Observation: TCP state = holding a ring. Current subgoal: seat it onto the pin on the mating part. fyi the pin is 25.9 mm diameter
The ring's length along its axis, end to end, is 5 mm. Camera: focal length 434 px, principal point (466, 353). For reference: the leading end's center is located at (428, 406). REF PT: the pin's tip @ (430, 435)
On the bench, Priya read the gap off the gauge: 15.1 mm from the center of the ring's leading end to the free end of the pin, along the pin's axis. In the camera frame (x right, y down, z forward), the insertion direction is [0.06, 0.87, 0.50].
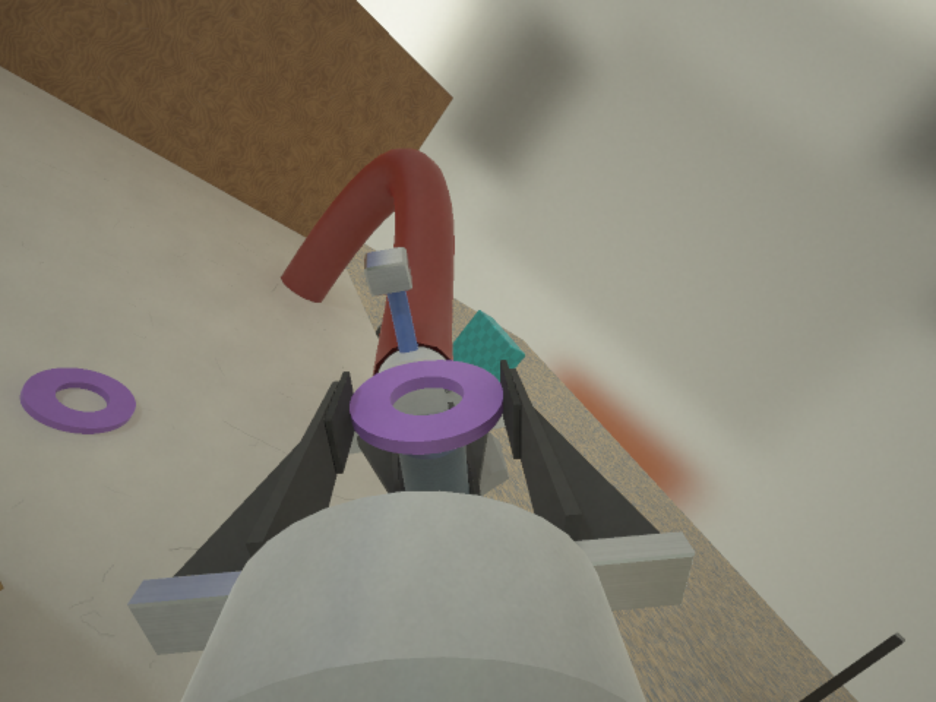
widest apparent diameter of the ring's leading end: 152 px
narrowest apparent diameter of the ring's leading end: 82 px
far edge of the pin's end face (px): (428, 414)
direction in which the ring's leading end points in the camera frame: [0.05, 0.90, 0.44]
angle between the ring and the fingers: 90°
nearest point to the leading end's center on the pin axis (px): (426, 403)
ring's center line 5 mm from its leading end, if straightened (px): (426, 395)
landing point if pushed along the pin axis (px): (432, 438)
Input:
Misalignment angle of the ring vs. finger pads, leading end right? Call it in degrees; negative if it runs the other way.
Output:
0
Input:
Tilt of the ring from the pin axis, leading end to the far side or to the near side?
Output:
near side
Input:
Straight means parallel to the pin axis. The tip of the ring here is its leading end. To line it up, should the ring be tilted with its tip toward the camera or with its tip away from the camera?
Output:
Tilt it 4° with its tip away from the camera.
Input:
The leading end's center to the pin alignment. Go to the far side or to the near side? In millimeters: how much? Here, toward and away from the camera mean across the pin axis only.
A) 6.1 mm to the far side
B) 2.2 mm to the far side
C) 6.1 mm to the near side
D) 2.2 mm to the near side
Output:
B
